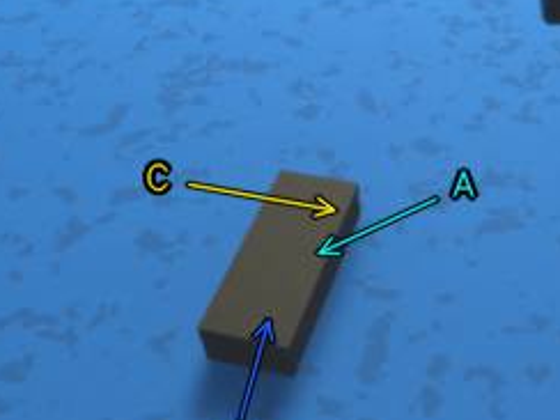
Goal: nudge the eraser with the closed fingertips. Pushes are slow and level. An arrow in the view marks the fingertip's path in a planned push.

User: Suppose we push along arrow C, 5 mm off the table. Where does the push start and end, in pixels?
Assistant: From [188, 184] to [334, 210]

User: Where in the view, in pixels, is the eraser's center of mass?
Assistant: [286, 266]

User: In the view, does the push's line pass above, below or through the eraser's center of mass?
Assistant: Above it

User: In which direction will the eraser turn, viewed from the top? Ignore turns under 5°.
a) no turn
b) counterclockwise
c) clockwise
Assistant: c
